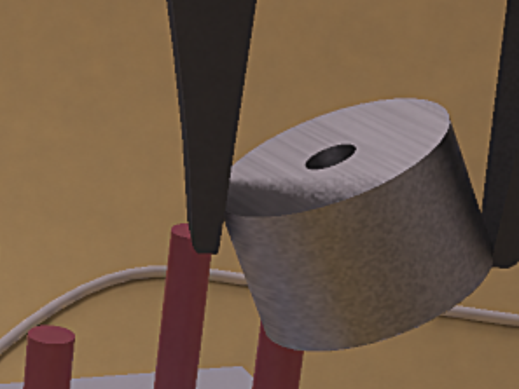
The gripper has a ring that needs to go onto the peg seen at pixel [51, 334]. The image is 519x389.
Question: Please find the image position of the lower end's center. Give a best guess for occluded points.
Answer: [377, 290]
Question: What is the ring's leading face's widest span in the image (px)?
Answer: 241 px
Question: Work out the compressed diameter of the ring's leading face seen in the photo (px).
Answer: 96 px
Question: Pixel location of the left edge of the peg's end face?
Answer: [27, 332]
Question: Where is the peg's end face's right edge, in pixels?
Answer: [75, 336]
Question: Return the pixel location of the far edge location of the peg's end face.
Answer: [53, 325]
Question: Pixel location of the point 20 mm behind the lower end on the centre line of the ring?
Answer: [332, 162]
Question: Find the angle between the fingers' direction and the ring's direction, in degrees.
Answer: 25°
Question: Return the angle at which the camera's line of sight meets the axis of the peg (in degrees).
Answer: 67°
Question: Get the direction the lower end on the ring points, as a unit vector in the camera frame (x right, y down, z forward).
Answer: [0.41, 0.82, 0.41]
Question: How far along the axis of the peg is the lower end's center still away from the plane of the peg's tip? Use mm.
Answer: 8 mm
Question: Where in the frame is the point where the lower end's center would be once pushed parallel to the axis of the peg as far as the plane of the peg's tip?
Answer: [369, 345]
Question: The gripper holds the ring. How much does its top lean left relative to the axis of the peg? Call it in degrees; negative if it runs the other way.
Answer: +25
